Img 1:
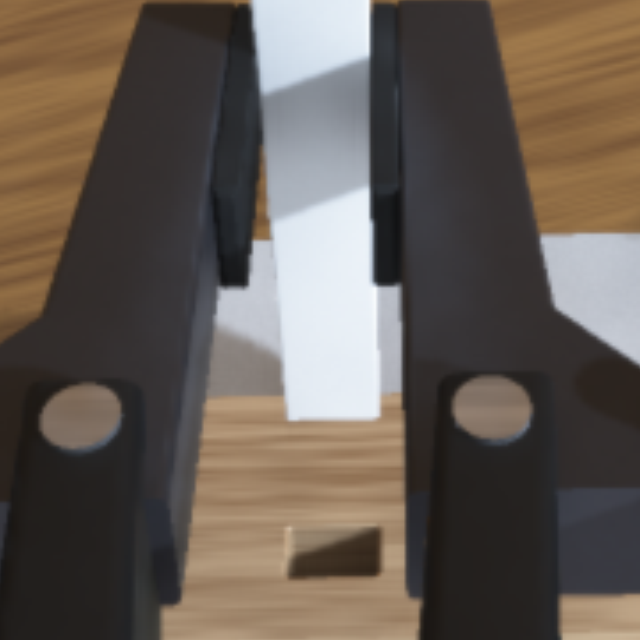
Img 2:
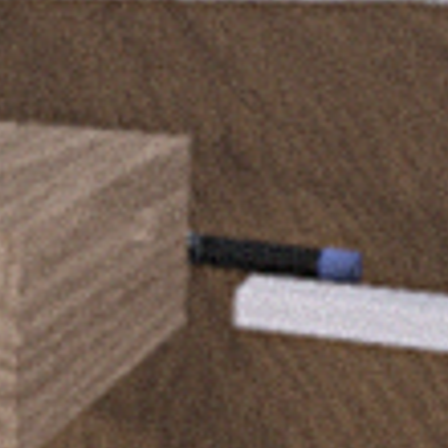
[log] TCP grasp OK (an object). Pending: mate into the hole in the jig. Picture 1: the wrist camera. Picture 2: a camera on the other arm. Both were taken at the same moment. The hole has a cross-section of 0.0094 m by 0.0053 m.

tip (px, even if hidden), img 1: [333, 400]
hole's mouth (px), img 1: [333, 550]
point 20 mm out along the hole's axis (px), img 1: [326, 436]
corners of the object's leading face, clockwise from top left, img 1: [292, 383], [374, 381], [374, 417], [290, 419]
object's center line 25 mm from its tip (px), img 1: [324, 235]
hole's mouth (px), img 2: [142, 228]
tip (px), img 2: [242, 300]
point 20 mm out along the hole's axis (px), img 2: [292, 243]
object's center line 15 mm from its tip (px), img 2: [358, 313]
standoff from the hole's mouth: 14 mm
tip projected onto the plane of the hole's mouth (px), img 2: [140, 288]
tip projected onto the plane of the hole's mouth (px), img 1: [337, 477]

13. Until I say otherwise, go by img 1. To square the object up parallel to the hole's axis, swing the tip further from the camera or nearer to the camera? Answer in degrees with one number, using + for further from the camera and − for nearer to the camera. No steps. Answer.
0

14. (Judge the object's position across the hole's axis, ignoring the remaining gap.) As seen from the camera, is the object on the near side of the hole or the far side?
far

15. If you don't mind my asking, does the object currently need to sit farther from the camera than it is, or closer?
closer

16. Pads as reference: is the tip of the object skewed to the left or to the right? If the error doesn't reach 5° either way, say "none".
none

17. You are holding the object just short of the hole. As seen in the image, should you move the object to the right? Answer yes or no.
No

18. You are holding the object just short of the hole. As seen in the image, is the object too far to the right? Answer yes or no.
Yes

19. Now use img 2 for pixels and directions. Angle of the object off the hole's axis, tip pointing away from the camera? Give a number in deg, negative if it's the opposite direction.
0
